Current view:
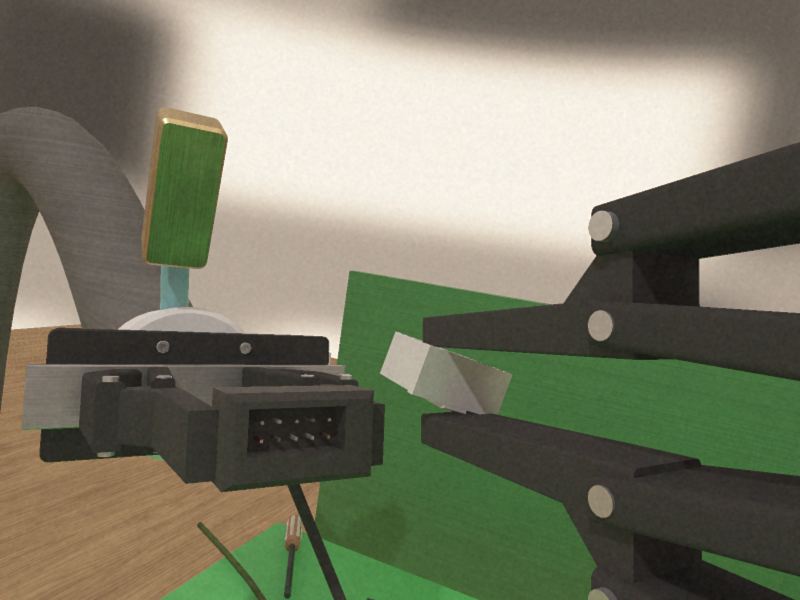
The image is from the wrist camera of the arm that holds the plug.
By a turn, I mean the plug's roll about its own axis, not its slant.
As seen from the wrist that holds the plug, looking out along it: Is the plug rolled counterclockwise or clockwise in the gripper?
clockwise
